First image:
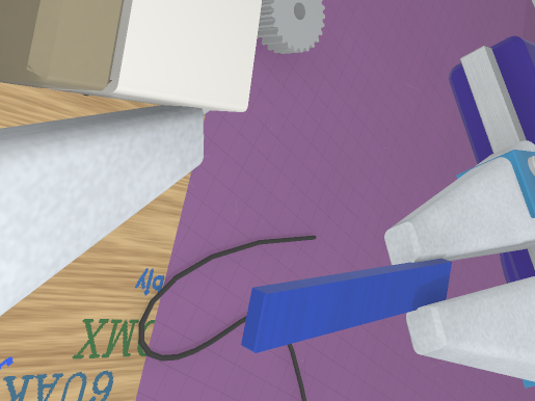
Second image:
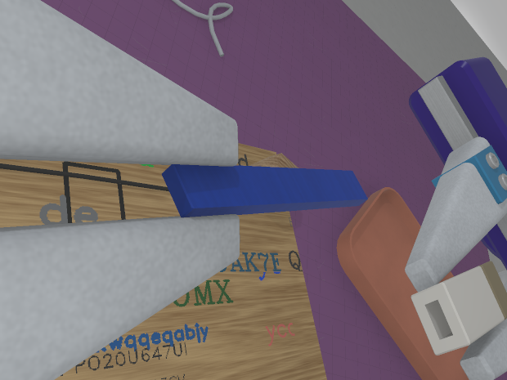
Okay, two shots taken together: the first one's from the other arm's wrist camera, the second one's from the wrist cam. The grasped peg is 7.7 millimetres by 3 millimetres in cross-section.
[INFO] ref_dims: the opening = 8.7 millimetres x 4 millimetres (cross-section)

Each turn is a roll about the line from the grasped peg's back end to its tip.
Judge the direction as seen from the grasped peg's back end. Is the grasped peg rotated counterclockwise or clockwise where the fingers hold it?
Counterclockwise

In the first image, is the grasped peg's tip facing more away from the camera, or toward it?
Toward

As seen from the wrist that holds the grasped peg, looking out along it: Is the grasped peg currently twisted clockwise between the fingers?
No

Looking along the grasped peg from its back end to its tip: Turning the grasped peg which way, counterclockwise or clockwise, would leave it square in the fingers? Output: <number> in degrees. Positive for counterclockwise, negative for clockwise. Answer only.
-32
